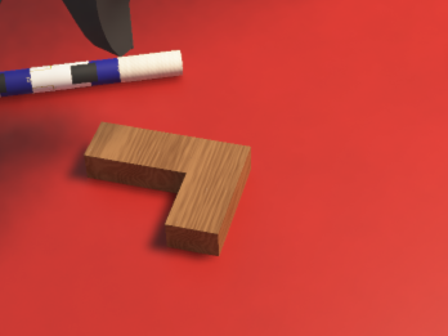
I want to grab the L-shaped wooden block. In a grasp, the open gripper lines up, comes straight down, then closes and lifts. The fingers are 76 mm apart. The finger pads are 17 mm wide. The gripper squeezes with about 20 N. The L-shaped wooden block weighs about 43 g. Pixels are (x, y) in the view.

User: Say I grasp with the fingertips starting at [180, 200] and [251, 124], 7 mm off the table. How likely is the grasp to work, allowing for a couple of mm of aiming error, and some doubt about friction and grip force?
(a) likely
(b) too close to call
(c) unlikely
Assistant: c
